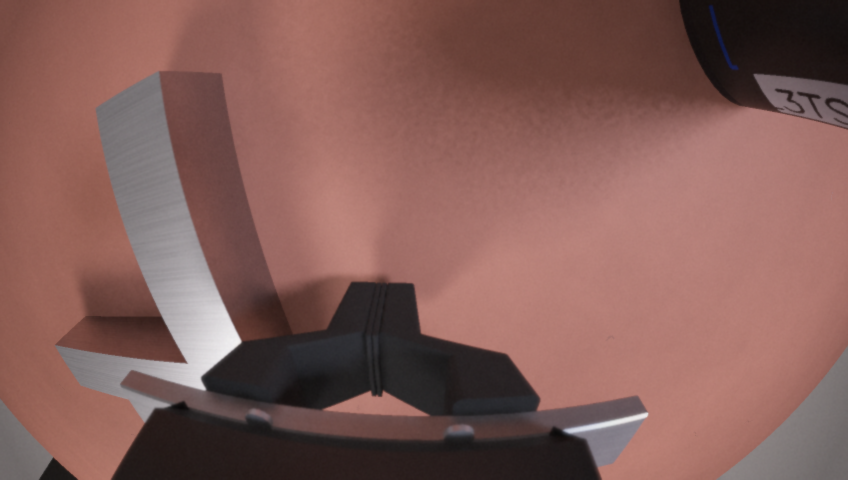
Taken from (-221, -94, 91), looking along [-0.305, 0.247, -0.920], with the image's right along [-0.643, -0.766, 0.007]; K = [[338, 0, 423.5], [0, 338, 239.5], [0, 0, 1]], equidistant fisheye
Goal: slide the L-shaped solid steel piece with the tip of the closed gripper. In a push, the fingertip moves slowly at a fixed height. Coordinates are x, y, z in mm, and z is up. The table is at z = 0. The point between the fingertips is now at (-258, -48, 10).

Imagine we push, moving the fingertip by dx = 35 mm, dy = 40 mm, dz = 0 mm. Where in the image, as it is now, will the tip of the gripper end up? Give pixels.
(225, 302)

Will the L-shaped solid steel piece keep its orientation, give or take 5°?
Yes
